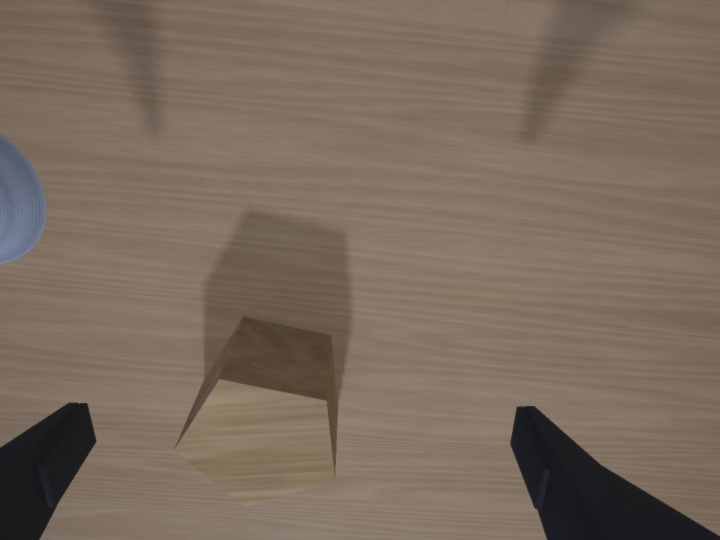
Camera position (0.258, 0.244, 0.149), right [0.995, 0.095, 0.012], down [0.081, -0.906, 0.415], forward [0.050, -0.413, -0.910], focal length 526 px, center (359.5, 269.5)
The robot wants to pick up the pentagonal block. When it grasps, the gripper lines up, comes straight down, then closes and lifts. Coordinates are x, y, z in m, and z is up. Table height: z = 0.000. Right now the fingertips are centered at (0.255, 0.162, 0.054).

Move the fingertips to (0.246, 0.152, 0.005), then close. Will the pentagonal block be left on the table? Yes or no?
No

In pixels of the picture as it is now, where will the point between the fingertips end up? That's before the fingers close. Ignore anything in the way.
(287, 340)

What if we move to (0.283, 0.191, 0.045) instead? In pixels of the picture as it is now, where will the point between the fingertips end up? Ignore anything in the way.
(443, 303)

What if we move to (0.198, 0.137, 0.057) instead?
(61, 496)
